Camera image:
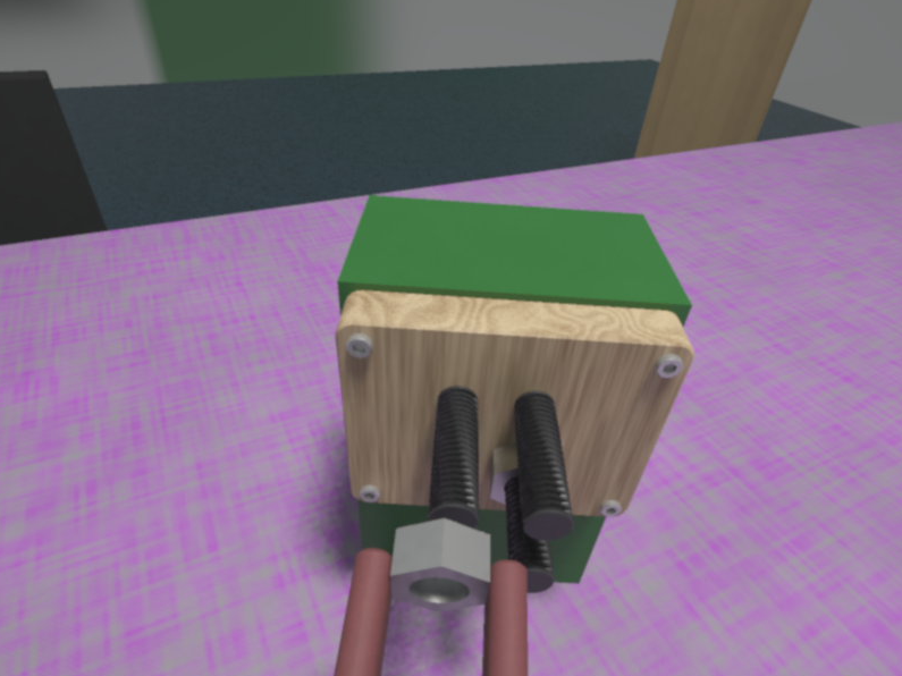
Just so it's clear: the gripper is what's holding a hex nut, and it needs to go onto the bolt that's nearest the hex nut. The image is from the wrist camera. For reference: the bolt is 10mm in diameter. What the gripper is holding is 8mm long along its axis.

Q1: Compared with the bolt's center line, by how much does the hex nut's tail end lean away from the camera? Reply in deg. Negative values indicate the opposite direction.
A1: 6

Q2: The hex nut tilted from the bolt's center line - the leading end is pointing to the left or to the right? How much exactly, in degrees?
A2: 1 degree right

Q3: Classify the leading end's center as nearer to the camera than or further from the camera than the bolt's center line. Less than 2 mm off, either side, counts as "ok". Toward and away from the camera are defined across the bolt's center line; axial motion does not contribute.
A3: Nearer

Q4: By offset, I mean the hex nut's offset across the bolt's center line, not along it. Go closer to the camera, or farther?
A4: Farther.

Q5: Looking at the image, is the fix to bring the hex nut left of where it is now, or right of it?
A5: The fix is to bring it right.

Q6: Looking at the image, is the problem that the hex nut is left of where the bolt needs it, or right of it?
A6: It's left of it.
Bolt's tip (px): (453, 521)
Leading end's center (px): (442, 543)
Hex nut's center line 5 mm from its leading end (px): (440, 570)
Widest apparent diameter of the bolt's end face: 50 px
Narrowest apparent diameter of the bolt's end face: 30 px
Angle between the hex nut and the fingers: 4 degrees
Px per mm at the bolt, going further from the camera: 3.1
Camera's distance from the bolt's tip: 10.7 cm
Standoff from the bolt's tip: 6.8 mm
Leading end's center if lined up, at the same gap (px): (452, 553)
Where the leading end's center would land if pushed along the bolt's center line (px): (444, 511)
